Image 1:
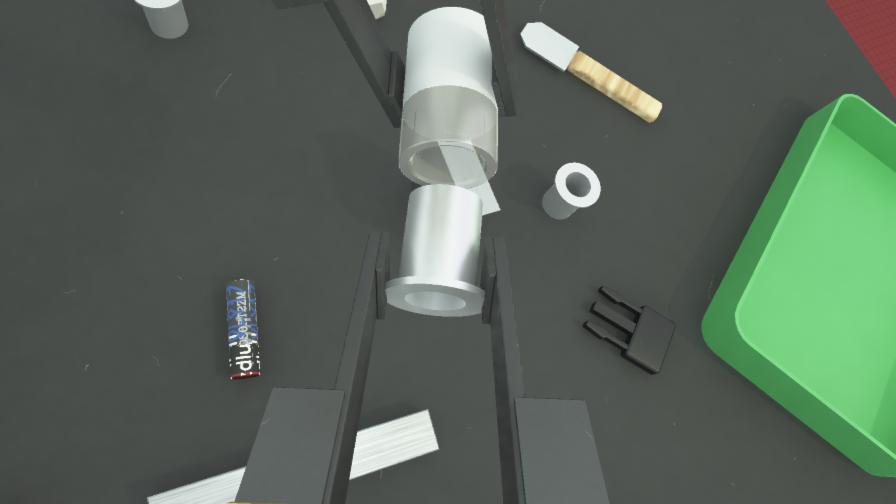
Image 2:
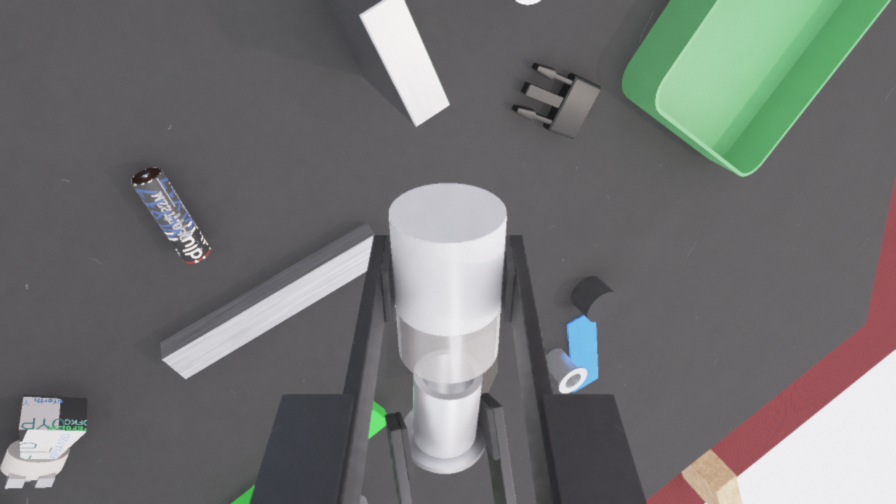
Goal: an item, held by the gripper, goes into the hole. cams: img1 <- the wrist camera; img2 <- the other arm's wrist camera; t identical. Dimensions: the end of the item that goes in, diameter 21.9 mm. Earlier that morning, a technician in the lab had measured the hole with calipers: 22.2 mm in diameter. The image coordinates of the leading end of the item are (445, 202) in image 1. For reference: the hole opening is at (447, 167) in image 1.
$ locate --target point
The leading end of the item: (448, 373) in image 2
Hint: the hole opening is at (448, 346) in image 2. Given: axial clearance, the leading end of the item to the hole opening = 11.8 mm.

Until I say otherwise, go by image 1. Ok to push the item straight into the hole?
No. Tilt the item's back end 3° right, pivoting on its leading end. Then guide it straight in.
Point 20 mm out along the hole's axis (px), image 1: (445, 227)
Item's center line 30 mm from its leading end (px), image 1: (435, 299)
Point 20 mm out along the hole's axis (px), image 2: (448, 391)
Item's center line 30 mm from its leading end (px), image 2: (443, 435)
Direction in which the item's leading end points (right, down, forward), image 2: [0.05, -0.83, -0.55]
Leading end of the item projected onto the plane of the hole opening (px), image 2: (447, 346)
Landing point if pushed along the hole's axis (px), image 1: (447, 167)
